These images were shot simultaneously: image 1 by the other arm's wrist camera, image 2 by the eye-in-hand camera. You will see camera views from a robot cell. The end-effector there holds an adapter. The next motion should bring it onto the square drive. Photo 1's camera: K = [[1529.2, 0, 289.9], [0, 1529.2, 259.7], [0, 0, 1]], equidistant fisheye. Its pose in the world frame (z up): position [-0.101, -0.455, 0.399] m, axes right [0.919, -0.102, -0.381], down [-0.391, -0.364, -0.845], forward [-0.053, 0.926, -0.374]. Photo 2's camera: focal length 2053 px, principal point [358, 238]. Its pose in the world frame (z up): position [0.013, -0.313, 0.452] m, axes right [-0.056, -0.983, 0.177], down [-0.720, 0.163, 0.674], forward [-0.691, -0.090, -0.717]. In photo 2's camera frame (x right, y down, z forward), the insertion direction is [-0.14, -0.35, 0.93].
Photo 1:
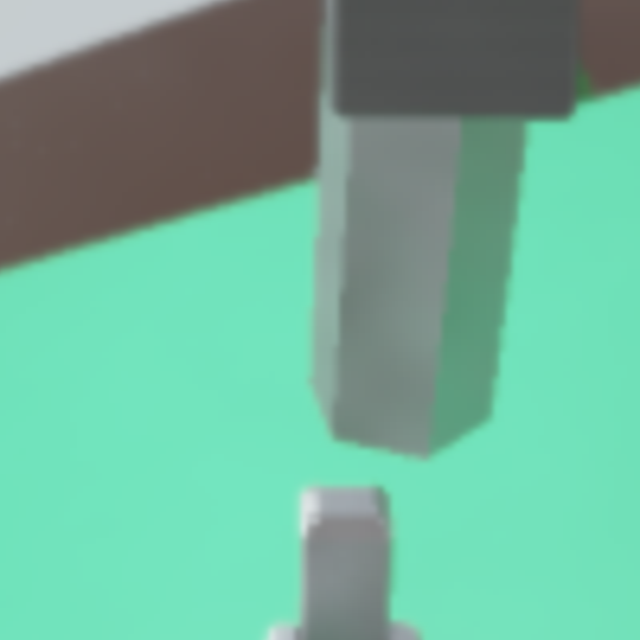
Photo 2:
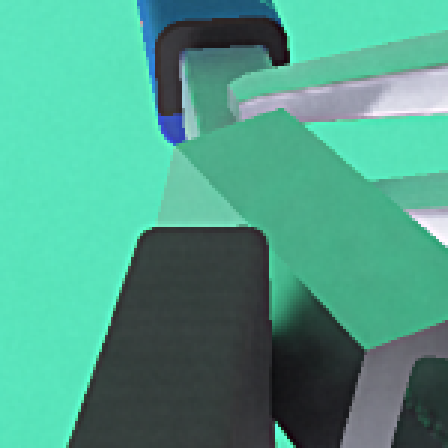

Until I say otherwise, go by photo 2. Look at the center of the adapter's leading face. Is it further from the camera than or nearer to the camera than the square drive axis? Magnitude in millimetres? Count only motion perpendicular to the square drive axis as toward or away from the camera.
Nearer, 5.5 mm

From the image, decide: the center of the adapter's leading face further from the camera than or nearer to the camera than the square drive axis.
Nearer

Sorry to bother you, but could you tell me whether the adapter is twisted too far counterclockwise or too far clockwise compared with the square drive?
Clockwise

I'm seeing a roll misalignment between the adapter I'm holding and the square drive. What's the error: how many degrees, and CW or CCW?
17° CW

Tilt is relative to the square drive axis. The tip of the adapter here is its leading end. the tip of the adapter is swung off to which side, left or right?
left

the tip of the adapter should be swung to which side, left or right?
right

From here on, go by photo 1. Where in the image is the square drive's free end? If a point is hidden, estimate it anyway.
[346, 501]

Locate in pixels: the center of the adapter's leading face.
[399, 403]

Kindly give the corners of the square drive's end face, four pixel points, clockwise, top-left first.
[307, 482], [382, 481], [386, 520], [308, 520]

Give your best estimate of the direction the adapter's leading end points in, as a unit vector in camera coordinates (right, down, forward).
[-0.03, 0.85, 0.53]

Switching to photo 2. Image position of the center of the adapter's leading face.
[253, 214]

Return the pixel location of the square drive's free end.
[266, 229]

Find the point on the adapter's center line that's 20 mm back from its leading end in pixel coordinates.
[326, 290]

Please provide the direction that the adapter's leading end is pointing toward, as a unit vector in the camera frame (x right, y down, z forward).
[-0.32, -0.30, 0.90]

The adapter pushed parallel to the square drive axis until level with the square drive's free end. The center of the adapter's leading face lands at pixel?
[243, 175]

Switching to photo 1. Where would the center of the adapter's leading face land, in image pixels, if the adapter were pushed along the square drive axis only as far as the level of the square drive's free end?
[396, 491]

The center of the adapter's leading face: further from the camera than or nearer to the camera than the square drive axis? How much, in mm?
Further, 2.2 mm

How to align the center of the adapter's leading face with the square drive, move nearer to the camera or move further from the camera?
Nearer
